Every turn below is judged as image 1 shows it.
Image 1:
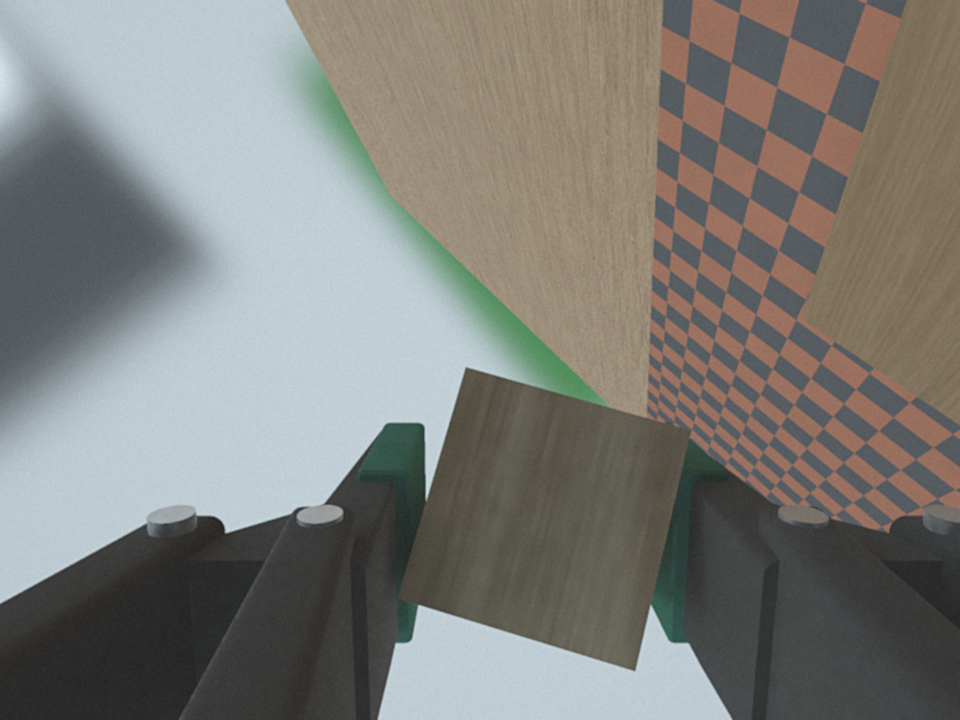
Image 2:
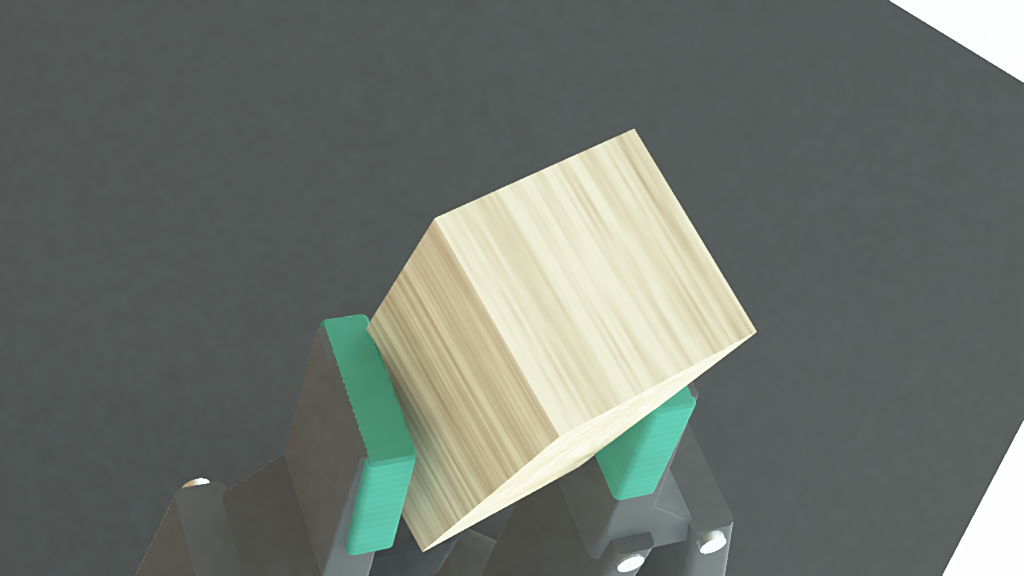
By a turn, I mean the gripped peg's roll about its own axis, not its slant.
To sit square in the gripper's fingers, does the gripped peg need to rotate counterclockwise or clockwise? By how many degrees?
Counterclockwise, 16°
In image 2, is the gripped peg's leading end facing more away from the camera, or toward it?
Toward
